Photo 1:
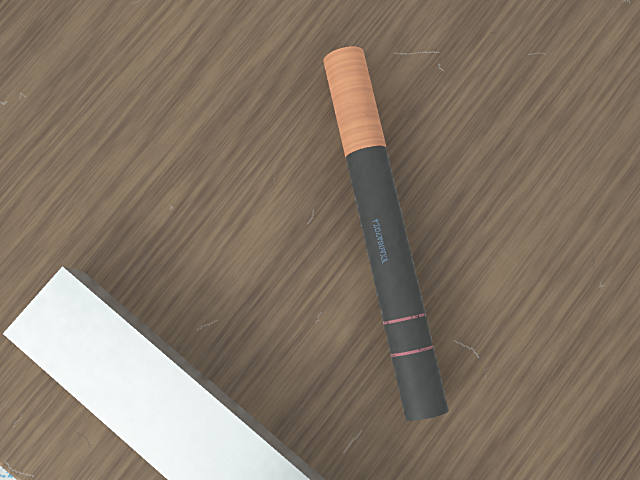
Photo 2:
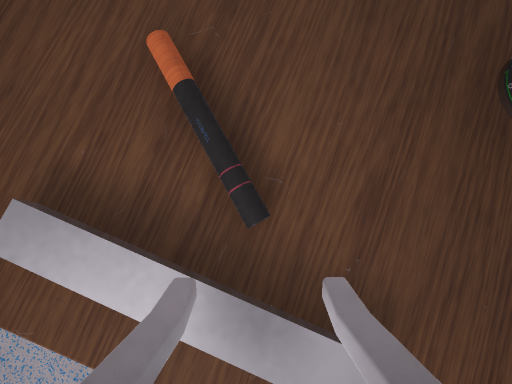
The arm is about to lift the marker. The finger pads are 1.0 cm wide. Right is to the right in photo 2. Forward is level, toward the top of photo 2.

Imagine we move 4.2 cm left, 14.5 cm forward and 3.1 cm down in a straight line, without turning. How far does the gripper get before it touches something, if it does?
All the way
